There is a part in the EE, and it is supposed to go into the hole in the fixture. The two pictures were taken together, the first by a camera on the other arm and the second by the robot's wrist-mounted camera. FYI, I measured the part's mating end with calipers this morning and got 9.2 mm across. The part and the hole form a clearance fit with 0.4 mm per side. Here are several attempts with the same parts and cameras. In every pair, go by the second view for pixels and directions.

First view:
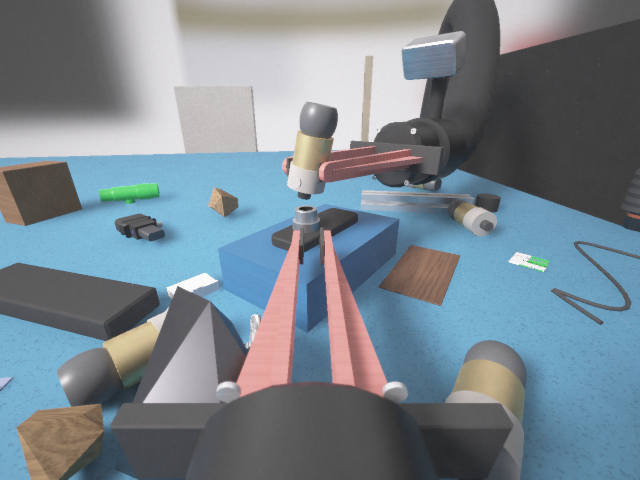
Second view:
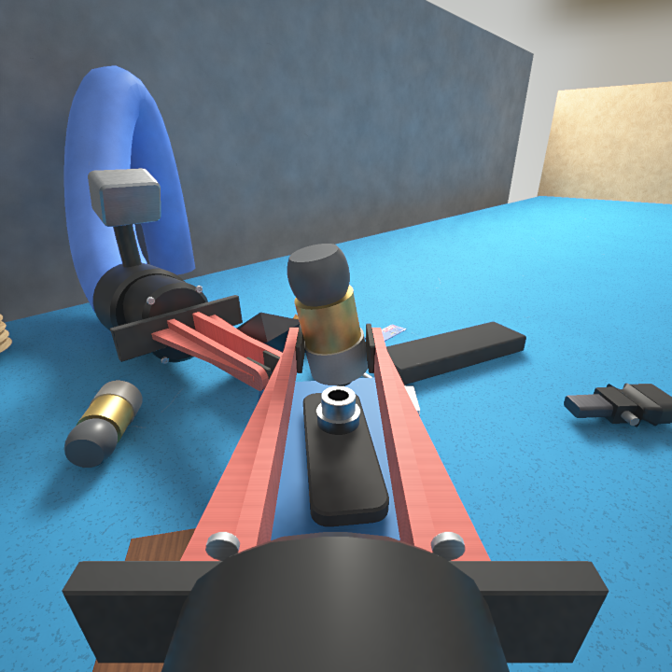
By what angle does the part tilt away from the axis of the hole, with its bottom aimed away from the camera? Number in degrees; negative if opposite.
6
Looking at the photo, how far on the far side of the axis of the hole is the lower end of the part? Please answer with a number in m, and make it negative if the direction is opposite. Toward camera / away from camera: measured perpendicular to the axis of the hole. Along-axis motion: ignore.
0.0000
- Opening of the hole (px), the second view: (338, 395)
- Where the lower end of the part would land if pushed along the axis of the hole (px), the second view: (342, 395)

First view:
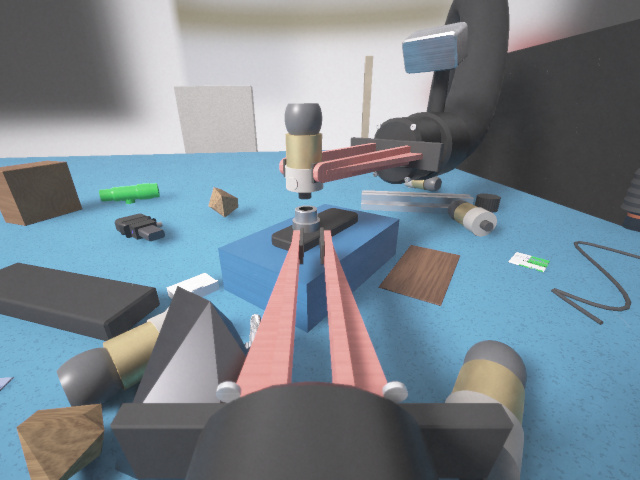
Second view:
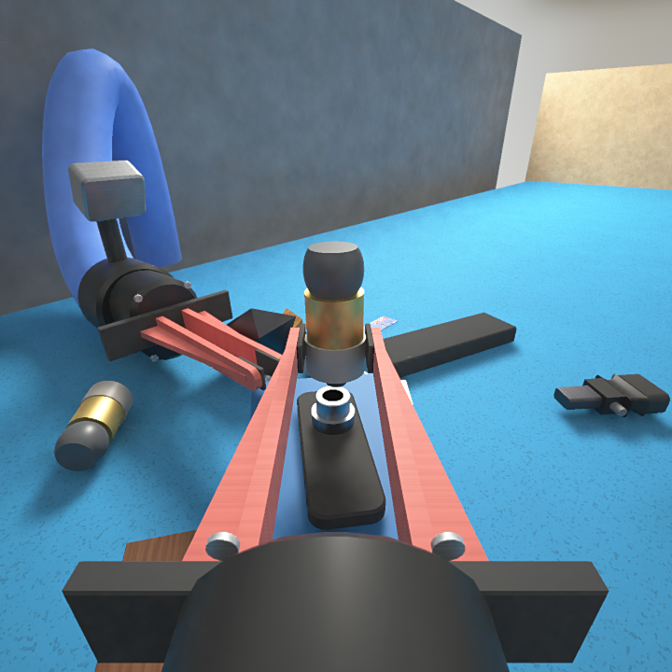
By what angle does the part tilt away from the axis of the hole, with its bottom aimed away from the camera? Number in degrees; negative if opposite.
-1
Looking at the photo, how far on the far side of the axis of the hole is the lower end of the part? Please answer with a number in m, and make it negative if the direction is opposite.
-0.0007
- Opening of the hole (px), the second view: (332, 395)
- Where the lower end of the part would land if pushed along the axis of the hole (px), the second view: (336, 396)

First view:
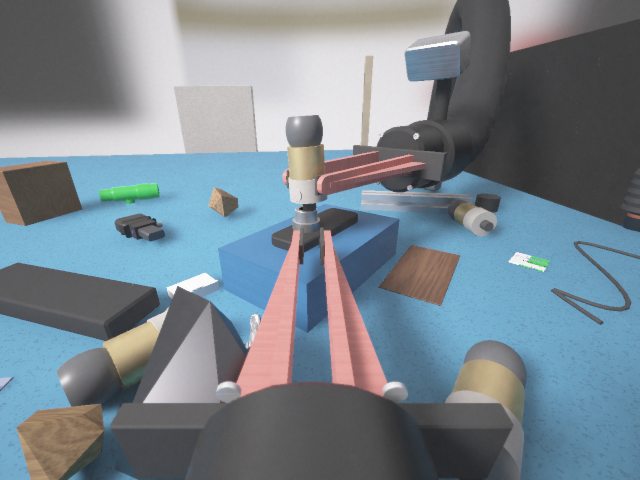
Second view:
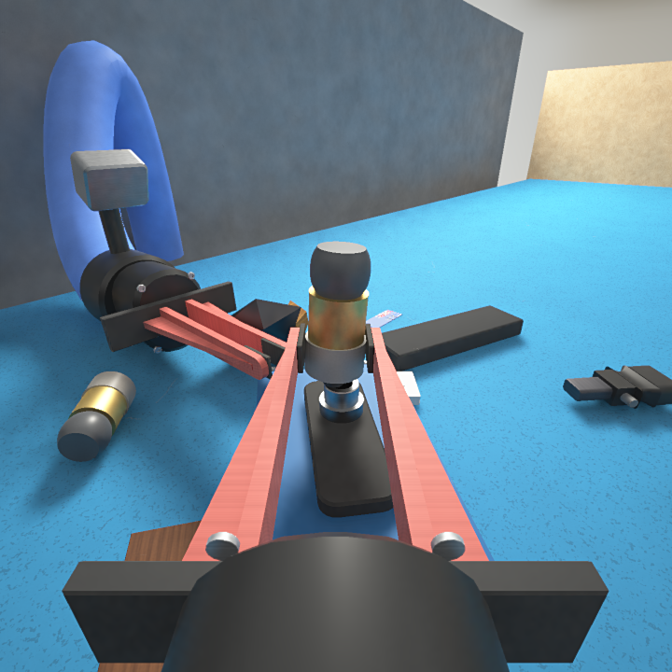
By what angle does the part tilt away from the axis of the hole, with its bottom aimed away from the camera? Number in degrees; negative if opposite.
-1
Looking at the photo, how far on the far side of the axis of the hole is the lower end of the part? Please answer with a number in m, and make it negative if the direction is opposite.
0.0000
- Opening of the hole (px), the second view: (341, 382)
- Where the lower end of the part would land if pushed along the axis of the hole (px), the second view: (333, 382)
